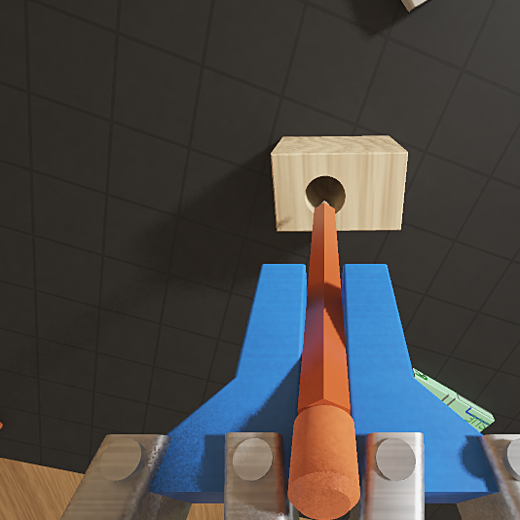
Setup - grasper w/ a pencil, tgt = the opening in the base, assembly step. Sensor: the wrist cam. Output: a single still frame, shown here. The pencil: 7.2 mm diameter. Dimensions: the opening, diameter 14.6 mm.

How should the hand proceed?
It's lined up and straight, so guide it straight in.
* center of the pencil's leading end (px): (324, 201)
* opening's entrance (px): (325, 196)
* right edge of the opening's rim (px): (345, 196)
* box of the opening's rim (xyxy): [304, 175, 345, 216]
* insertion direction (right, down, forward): [0.00, -0.49, 0.87]
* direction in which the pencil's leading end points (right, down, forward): [0.00, -0.49, 0.87]
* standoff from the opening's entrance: 7.2 mm
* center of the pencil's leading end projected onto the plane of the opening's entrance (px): (324, 196)
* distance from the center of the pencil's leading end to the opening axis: 0.3 mm
